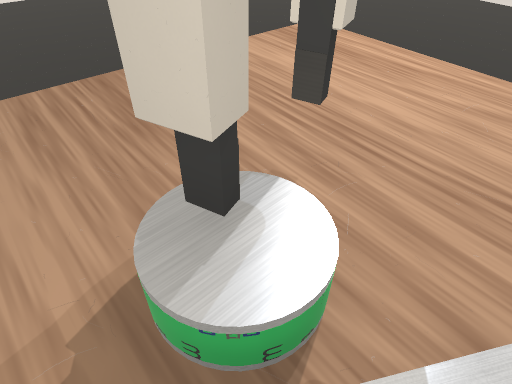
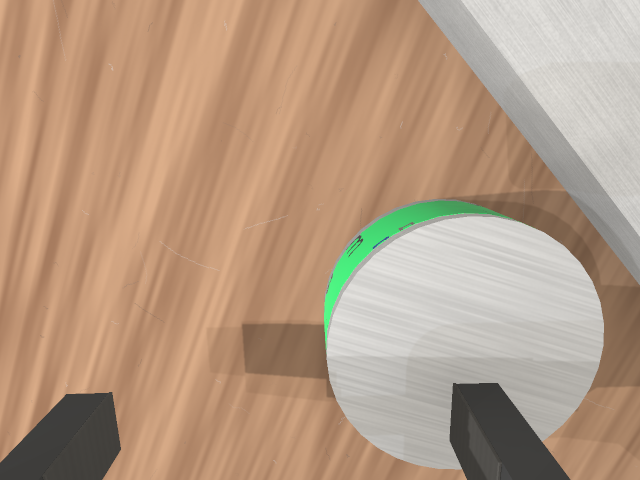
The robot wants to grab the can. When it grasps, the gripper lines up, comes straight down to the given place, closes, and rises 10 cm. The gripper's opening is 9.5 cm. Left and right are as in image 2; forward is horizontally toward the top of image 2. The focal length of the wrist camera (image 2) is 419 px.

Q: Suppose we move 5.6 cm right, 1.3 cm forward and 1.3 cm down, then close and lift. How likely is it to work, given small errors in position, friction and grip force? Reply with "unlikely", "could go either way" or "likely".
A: could go either way

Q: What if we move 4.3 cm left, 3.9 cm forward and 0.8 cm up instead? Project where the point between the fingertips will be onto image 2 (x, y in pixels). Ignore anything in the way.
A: (100, 299)

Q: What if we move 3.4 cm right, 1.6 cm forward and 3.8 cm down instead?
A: (383, 311)

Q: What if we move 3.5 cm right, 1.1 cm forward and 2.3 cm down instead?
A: (393, 340)
